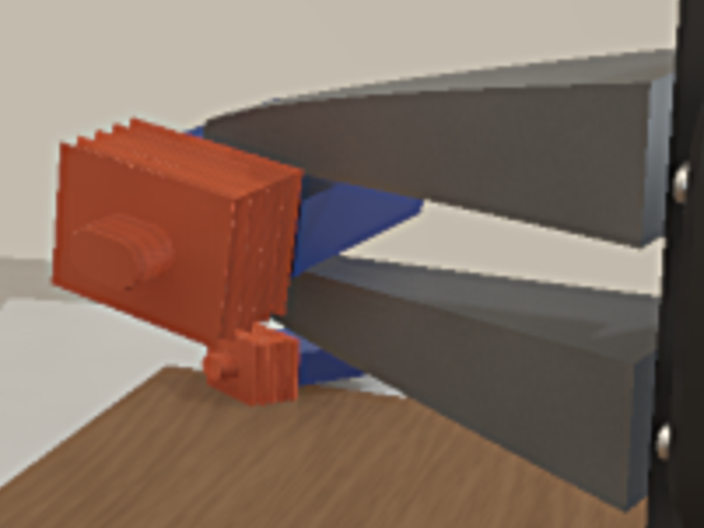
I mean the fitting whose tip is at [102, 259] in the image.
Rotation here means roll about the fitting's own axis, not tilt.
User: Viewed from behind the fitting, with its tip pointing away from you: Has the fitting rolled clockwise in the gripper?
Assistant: no
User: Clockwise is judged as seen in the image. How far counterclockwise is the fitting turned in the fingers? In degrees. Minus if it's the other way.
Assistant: -9
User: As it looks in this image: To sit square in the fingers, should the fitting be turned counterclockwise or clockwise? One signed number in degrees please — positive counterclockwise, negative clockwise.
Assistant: 9
